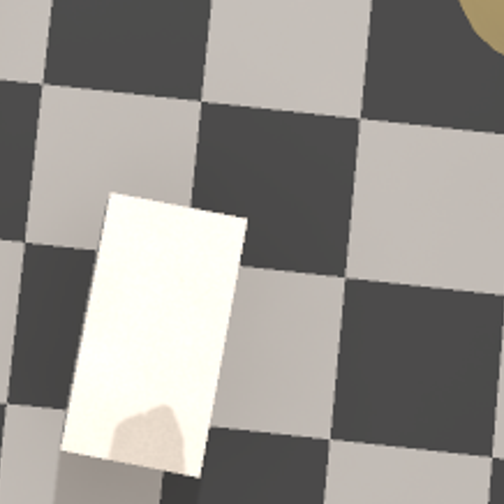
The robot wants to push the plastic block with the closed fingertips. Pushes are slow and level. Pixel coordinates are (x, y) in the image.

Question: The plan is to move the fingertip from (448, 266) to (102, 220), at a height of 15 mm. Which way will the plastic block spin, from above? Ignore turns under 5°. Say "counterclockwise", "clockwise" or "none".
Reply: counterclockwise
